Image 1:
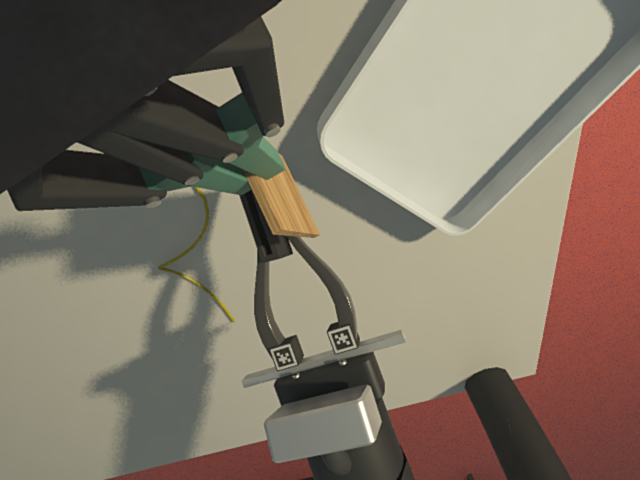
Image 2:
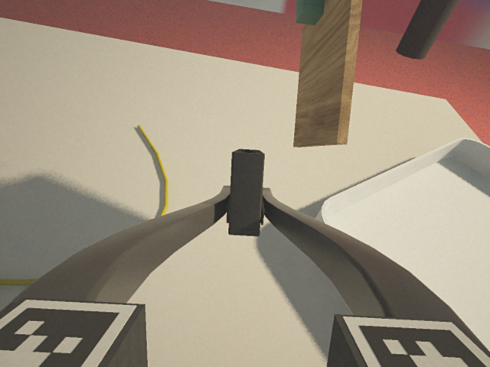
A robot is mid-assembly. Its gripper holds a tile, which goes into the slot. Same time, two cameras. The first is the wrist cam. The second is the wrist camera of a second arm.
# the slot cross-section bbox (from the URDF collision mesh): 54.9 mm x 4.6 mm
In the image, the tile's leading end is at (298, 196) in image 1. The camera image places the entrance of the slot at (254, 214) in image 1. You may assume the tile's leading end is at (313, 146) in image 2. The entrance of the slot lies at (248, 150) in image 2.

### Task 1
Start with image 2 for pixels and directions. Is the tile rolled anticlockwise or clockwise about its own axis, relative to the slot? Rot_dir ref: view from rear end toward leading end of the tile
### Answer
anticlockwise

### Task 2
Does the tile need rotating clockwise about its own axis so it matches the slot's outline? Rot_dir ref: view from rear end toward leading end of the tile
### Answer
yes

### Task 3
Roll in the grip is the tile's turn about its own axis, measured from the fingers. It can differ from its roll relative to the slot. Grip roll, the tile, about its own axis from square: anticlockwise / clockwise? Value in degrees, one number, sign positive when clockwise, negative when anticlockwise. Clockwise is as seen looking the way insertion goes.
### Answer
0

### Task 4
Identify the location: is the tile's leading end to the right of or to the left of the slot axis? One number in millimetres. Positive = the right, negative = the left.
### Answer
31.1

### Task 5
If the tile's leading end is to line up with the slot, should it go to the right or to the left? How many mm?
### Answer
left, 31.1 mm

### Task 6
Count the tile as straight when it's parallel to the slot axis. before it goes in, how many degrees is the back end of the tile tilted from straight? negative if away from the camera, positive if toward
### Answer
-2°

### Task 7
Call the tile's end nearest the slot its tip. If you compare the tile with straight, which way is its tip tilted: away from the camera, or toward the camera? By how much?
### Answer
Toward the camera, 2 degrees

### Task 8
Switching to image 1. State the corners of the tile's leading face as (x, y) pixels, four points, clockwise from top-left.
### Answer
(276, 159), (282, 156), (320, 235), (314, 238)

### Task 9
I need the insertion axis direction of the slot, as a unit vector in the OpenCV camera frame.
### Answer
[0.21, -0.01, 0.98]

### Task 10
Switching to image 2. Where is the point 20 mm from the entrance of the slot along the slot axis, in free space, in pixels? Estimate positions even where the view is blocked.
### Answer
(251, 108)

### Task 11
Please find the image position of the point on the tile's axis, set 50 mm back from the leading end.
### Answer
(323, 36)

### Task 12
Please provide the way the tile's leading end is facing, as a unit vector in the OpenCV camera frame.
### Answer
[-0.06, 0.99, 0.12]

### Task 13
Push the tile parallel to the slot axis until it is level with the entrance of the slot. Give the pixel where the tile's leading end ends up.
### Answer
(313, 154)

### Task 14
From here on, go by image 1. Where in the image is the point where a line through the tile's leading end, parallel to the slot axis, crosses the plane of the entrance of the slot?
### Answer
(299, 197)

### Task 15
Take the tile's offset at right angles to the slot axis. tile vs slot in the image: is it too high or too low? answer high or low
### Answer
high

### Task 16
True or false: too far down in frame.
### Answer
False
